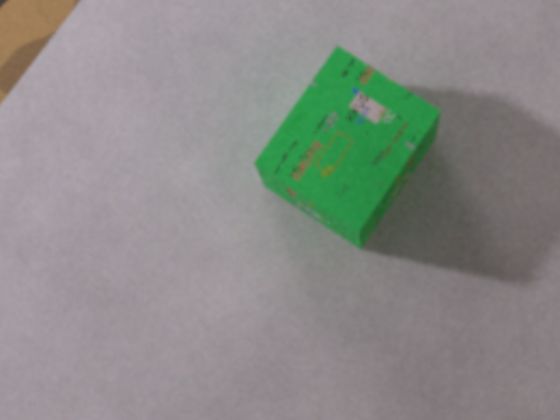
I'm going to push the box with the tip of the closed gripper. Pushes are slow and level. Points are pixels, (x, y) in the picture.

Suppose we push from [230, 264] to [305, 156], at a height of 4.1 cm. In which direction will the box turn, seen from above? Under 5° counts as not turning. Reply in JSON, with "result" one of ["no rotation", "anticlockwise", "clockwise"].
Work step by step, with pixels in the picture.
In the picture, it goes mostly up.
The center of mass is at [349, 150]. Projected to the push's height, it's at [348, 140].
The push's line passes left of the center of mass.
Pushing up, left of the center of mass, turns it clockwise.
Answer: {"result": "clockwise"}
